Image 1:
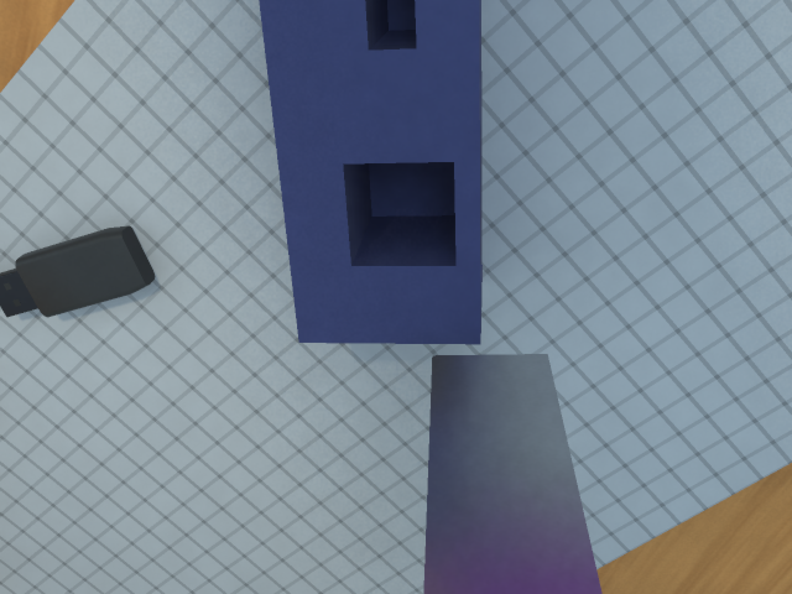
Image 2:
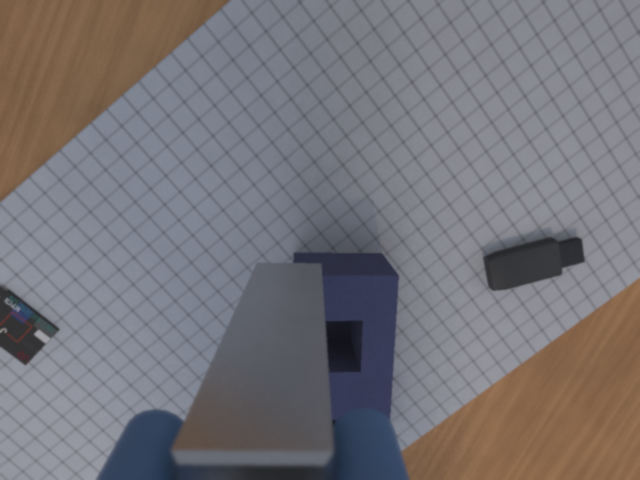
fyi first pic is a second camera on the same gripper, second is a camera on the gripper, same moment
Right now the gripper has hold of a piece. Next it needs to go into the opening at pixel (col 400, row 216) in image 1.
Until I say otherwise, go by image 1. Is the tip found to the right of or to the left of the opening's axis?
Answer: Right

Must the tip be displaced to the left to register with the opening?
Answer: Yes

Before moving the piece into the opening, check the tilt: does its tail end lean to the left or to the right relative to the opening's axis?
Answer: Right

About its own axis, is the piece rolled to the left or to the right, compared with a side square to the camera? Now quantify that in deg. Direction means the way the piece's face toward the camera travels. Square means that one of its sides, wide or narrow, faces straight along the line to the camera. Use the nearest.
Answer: Right, 4.1°

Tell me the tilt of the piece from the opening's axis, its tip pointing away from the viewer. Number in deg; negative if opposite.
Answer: -0.7

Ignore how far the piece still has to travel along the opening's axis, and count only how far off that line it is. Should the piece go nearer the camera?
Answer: Yes
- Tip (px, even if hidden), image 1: (489, 399)
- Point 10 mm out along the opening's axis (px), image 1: (395, 232)
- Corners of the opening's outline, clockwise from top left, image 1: (343, 164), (454, 161), (456, 265), (351, 266)
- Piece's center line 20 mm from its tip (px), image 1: (494, 462)
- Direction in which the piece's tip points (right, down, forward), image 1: [0.06, -0.44, 0.90]
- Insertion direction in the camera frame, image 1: [0.11, -0.42, 0.90]
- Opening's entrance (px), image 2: (334, 346)
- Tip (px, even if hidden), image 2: (289, 292)
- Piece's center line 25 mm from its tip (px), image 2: (284, 319)
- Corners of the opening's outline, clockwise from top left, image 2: (306, 320), (362, 320), (360, 372), (305, 372)
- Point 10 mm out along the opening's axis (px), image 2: (336, 358)
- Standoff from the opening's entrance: 0.0218 m
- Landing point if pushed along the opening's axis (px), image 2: (289, 274)
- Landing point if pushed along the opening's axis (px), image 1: (489, 346)
